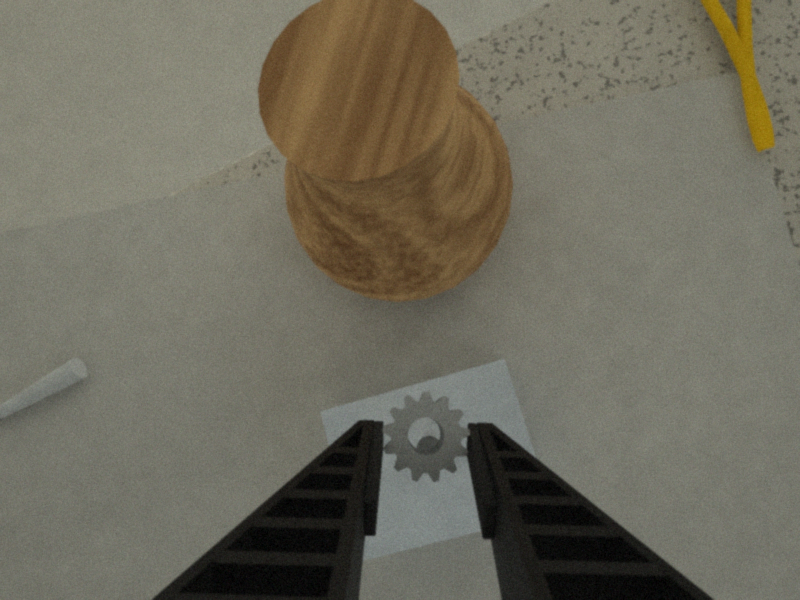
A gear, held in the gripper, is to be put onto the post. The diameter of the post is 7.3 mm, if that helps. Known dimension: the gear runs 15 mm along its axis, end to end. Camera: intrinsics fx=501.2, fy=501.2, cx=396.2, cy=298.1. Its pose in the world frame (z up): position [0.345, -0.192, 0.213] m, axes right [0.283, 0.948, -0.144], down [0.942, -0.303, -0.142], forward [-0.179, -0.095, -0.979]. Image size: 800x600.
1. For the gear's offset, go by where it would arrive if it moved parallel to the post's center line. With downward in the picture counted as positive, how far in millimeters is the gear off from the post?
-5 mm
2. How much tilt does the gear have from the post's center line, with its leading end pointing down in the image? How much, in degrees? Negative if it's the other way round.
4
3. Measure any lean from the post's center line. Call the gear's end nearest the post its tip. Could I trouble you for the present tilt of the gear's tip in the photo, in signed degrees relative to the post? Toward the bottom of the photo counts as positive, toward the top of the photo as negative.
+4°
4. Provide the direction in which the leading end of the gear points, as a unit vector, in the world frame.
[0.03, -0.14, -0.99]
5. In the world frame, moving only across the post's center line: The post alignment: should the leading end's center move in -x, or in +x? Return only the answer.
+x
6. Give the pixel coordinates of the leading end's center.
x=423, y=433
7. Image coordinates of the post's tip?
x=429, y=449
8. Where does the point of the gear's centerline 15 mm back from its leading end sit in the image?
x=426, y=436
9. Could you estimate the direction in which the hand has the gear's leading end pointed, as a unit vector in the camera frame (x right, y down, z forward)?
[0.02, 0.22, 0.98]
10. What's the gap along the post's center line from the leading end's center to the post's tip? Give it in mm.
Can't tell exactly from nearly end-on: roughly 0 to 13 mm. A look from the side would settle it.
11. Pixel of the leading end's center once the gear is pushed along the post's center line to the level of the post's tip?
x=424, y=432
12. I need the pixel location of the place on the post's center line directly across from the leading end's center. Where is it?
x=428, y=450
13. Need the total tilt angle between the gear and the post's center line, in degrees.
8 deg
